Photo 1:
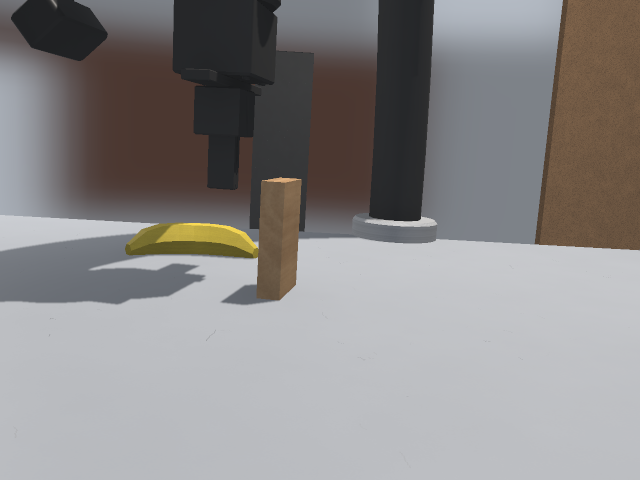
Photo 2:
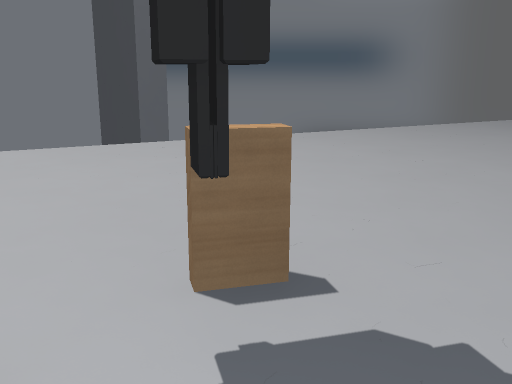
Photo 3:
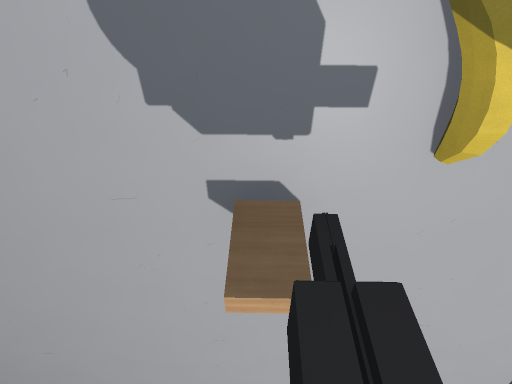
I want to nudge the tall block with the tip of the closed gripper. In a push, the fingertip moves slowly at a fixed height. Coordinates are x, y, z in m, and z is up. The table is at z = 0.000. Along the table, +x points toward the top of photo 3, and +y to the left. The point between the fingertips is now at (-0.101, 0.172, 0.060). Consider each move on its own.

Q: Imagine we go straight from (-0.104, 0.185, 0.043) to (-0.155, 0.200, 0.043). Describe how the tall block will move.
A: It starts to tip over.

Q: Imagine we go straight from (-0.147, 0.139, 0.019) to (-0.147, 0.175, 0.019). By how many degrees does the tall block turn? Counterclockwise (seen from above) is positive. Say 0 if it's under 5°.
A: 0

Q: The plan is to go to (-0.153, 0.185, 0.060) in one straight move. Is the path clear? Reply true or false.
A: false

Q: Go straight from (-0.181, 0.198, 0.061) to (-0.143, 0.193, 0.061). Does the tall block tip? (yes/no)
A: yes

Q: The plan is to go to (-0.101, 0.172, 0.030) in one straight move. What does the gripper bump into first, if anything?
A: Nothing

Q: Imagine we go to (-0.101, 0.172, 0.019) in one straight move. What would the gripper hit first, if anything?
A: Nothing

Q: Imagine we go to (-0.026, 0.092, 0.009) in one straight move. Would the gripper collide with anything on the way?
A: Yes.
